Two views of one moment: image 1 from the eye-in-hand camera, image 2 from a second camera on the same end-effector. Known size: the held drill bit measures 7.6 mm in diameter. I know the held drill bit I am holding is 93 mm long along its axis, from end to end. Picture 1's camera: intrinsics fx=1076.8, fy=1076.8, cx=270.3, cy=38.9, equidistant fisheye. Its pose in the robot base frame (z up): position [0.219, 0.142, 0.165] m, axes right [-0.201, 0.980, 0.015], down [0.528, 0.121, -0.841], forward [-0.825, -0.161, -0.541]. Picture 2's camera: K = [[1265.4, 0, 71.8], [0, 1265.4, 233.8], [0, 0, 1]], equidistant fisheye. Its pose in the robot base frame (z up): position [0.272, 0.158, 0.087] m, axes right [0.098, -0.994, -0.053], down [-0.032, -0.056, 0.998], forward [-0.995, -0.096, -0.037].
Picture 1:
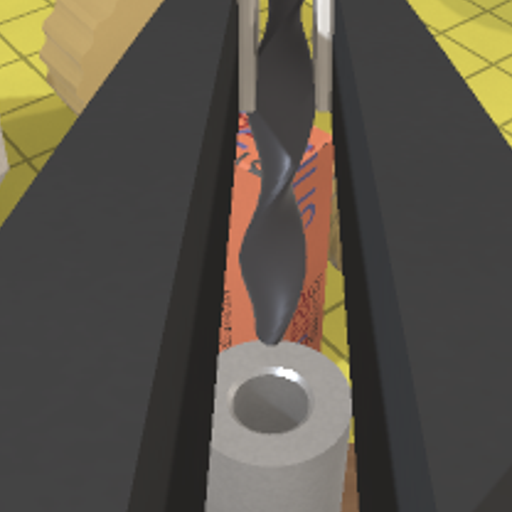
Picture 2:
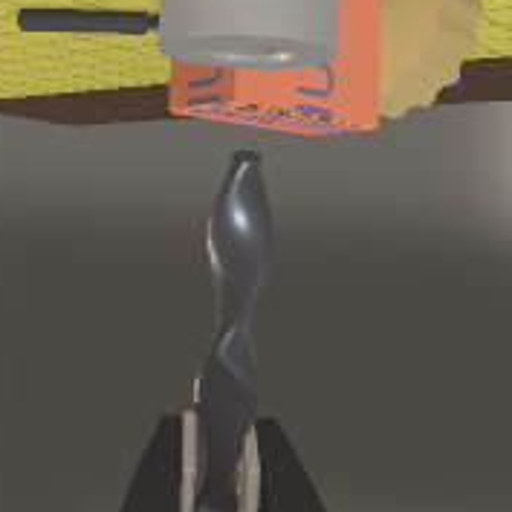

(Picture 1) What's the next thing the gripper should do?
Swing the held drill bit's back end 17° towards the camera, pivoting on its leading end. Move the held drill bit 2 mm towards the camera. Then push it straight in.
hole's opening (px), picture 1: [270, 400]
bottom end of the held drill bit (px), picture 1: [269, 328]
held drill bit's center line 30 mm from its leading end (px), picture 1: [281, 79]
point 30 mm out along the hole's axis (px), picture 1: [275, 217]
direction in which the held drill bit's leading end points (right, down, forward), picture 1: [-0.04, 0.96, 0.28]
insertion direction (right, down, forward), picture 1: [-0.01, 0.84, 0.54]
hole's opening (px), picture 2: [247, 53]
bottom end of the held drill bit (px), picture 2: [246, 156]
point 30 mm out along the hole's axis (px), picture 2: [235, 330]
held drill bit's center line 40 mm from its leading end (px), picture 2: [216, 488]
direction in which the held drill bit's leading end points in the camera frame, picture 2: [0.05, -0.97, -0.25]
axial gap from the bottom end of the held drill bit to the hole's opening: 11 mm
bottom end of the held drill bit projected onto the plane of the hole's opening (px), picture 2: [249, 56]
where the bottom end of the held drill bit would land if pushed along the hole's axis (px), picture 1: [268, 388]
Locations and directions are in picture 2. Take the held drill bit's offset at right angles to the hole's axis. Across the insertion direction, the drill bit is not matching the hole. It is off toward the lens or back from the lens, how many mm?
Back from the lens, 2 mm.
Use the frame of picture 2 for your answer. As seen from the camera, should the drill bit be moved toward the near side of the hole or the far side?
near
